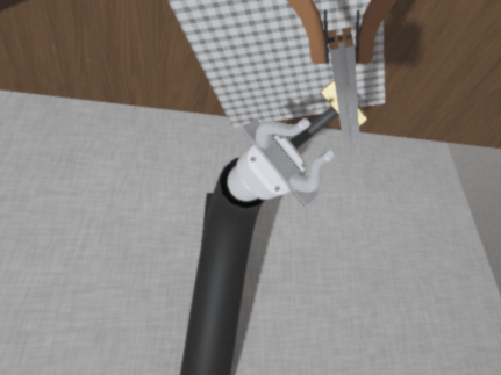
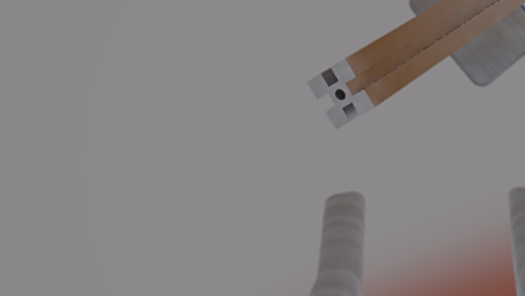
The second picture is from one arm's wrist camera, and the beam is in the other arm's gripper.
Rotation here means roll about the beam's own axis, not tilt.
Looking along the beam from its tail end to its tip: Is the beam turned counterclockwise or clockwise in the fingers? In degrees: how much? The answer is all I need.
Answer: 9 deg counterclockwise
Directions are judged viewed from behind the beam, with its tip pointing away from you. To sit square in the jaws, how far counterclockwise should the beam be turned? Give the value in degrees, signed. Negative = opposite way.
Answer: -9
